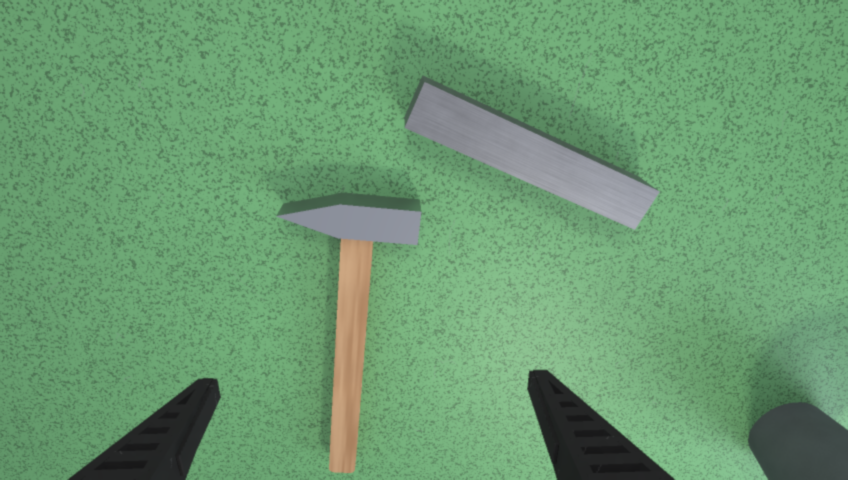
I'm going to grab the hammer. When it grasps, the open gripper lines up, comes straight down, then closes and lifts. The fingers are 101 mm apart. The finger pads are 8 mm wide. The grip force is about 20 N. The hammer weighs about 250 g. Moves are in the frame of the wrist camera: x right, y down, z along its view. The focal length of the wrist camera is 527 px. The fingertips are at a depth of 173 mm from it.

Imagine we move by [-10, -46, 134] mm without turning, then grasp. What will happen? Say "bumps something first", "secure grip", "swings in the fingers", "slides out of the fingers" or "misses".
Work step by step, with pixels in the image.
Open fingertips: [292, 242] and [466, 239]
Their height above the table: 18 mm
Way in: clear.
The fingers overlap it by 2 mm from their tips.
They meet a corner or a slope.
That's too steep for friction to hold.
Answer: slides out of the fingers
